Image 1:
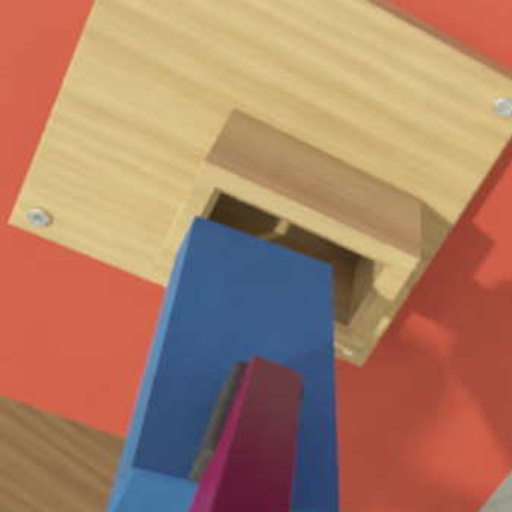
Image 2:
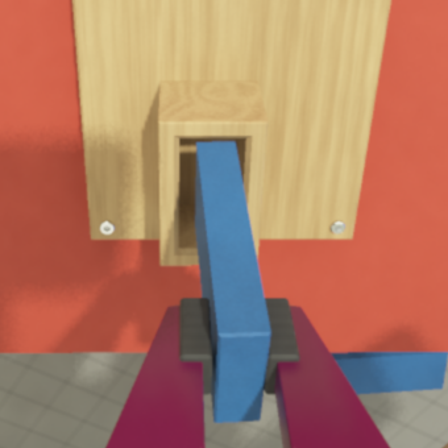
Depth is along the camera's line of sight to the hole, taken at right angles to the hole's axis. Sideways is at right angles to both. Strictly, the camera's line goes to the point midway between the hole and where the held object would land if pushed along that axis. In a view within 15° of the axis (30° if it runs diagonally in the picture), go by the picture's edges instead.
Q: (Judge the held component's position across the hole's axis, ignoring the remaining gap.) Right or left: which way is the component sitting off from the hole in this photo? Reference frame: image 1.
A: left

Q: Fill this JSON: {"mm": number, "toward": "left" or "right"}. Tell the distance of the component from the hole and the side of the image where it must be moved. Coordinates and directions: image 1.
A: {"mm": 6, "toward": "right"}

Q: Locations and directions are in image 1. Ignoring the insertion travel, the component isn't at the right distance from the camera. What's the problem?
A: It's too close to the camera.

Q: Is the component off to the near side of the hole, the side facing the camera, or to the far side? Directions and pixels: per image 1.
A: near

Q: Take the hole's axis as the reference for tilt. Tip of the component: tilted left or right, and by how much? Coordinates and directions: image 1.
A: Left by 7°

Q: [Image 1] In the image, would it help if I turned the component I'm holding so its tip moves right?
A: Yes
